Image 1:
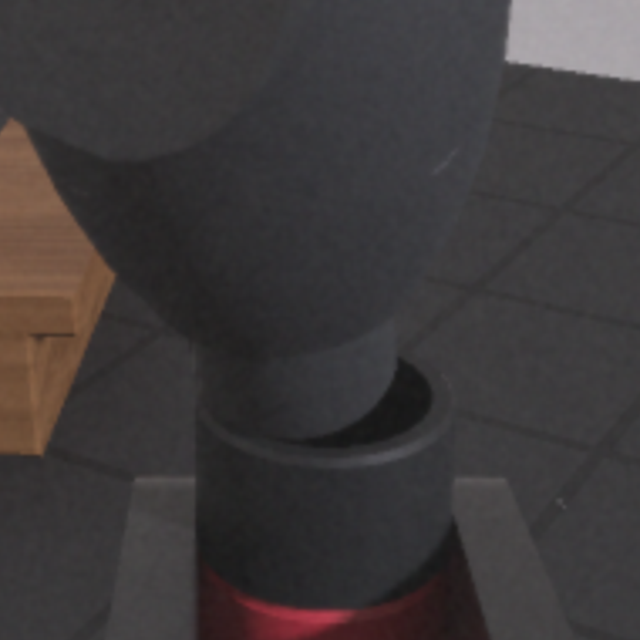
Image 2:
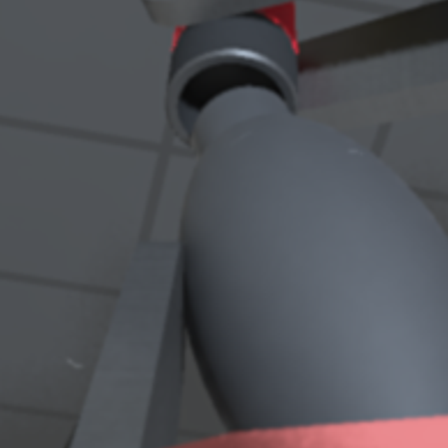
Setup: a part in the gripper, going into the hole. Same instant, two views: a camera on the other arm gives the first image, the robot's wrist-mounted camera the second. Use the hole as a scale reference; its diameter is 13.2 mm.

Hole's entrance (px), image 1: [325, 391]
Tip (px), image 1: [296, 366]
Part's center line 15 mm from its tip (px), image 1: [272, 175]
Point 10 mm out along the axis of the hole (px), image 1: [328, 242]
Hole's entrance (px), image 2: [231, 108]
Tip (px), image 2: [240, 128]
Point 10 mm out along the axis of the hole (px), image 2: [228, 160]
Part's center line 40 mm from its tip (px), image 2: [364, 384]
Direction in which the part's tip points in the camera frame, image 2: [-0.30, -0.42, 0.86]
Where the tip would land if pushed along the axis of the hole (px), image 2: [240, 119]
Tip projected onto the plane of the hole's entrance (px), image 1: [295, 394]

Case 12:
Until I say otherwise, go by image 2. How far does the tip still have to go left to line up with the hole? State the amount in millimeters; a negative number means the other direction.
1.2

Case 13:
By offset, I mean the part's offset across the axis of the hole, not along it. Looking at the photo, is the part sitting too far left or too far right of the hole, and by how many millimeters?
Too far right, 1.2 mm

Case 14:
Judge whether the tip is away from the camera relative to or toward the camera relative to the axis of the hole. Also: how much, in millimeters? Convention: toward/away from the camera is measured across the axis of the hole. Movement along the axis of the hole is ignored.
Away, 1.5 mm

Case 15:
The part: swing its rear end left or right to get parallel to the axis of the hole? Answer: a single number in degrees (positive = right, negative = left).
-18

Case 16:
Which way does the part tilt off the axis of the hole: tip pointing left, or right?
Left
